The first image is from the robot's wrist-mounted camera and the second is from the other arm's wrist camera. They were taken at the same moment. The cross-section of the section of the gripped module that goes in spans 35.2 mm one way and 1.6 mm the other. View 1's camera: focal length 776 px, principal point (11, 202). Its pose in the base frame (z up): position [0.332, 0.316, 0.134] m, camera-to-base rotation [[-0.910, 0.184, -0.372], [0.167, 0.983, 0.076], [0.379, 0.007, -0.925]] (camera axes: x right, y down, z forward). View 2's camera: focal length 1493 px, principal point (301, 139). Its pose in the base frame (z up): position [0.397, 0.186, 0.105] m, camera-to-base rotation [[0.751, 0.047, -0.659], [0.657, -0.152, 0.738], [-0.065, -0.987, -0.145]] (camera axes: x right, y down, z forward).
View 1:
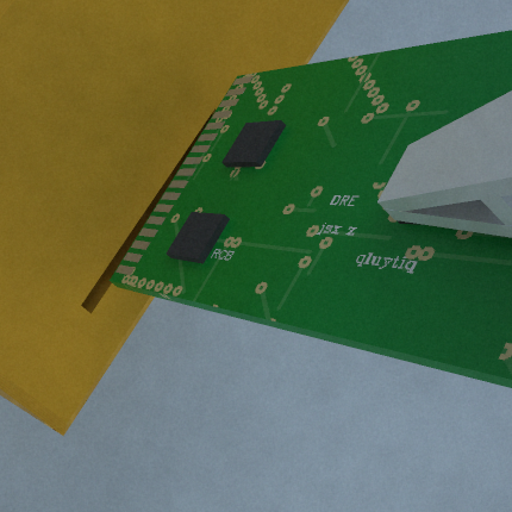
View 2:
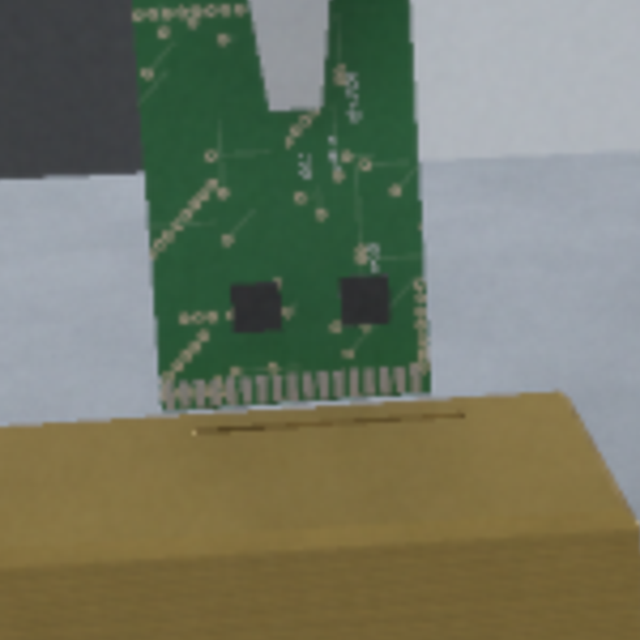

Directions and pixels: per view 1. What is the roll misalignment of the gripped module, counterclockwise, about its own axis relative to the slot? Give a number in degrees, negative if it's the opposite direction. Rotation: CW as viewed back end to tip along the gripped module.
2
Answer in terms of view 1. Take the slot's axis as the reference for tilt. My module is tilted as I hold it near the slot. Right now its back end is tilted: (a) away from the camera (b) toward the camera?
a
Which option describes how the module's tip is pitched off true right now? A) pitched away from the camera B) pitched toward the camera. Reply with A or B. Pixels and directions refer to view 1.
B
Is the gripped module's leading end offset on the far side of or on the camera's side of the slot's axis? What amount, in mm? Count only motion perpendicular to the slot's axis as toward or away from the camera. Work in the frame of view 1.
1.4 mm to the far side
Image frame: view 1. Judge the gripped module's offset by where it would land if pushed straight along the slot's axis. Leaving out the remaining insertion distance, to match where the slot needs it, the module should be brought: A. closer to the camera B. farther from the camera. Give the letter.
A
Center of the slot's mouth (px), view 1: (155, 207)
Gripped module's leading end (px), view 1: (178, 178)
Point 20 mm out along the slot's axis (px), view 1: (248, 209)
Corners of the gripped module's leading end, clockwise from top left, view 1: (236, 76), (243, 83), (116, 287), (108, 280)
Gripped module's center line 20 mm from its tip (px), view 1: (283, 179)
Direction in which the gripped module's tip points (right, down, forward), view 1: [-0.41, -0.04, 0.91]
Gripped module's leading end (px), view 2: (296, 401)
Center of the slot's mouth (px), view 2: (329, 423)
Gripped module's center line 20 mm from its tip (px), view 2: (287, 250)
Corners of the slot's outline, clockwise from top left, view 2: (195, 429), (463, 412), (465, 417), (194, 434)
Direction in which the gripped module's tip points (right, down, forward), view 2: [0.06, 0.99, 0.10]
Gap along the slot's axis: 3.7 mm
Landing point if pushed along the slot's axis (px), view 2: (298, 428)
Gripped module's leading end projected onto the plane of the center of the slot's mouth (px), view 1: (163, 178)
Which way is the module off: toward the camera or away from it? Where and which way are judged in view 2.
Toward the camera, 1.4 mm.
